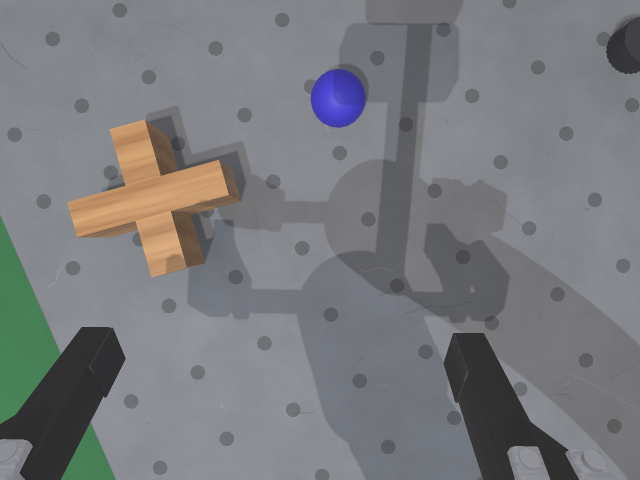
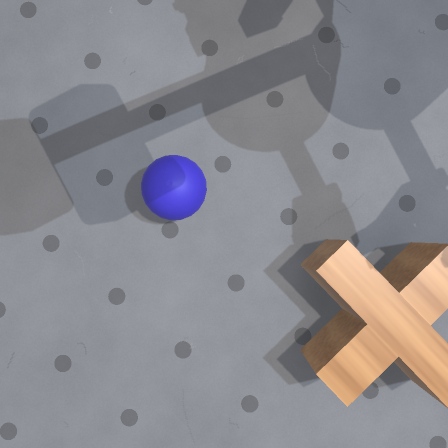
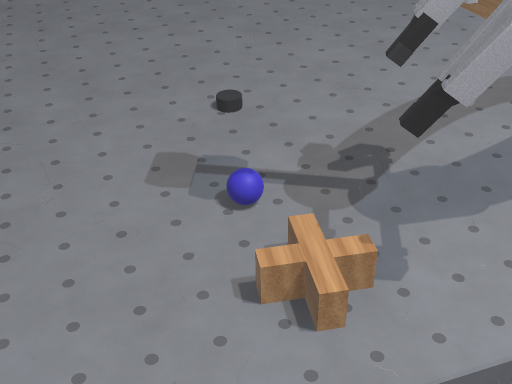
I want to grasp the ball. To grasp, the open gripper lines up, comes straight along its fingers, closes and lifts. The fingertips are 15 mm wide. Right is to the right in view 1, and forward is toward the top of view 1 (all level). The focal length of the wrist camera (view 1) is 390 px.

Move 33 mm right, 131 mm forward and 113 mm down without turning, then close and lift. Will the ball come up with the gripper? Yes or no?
Yes

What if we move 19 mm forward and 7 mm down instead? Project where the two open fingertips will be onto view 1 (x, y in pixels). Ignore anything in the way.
(130, 284) and (441, 289)
